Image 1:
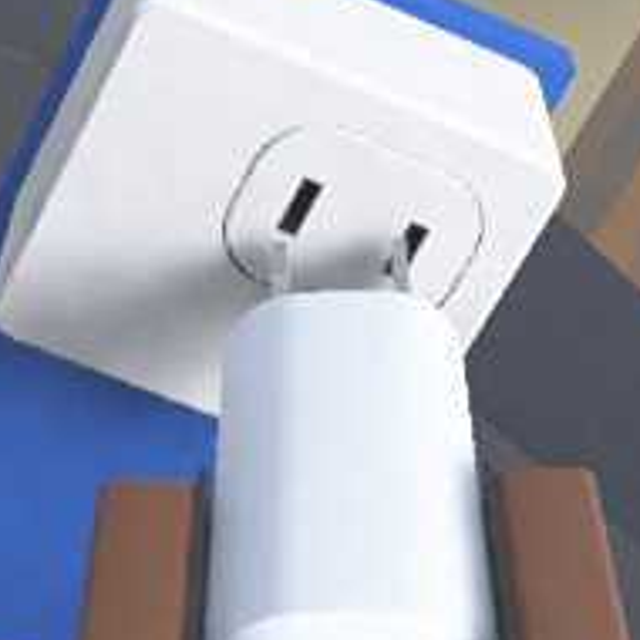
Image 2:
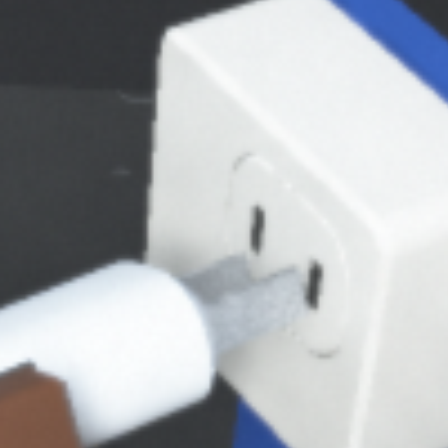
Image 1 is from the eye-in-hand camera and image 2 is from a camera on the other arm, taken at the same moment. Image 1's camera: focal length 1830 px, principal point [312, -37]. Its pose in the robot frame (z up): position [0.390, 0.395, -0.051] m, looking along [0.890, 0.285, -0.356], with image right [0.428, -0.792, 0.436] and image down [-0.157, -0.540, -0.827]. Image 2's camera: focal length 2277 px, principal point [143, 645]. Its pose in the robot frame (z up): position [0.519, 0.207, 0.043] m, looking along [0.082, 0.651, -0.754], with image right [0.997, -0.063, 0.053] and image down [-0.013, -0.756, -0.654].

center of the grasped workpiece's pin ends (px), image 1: [339, 261]
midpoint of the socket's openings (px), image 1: [353, 229]
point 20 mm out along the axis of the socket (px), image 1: [358, 338]
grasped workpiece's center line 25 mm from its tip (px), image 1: [343, 411]
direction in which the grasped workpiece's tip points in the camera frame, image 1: [0.00, -0.42, 0.91]
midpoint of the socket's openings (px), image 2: [285, 257]
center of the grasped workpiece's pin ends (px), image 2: [275, 282]
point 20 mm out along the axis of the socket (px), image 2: [153, 307]
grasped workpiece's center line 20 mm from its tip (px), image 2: [144, 336]
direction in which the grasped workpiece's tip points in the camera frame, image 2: [0.84, -0.40, 0.37]
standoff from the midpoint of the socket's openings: 1.2 mm
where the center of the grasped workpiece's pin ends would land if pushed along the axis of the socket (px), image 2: [283, 279]
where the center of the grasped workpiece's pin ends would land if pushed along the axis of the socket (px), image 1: [339, 255]
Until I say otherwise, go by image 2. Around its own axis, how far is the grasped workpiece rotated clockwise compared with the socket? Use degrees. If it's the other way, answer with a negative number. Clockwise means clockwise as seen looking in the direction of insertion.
-28
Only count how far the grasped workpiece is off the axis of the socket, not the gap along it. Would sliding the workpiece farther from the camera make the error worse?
Yes
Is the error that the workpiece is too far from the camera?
Yes
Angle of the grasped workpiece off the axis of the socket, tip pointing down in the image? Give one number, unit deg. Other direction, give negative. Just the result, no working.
-1
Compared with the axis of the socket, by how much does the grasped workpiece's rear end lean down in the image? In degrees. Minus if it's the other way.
1
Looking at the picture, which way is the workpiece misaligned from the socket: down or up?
Down
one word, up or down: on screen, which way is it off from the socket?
down
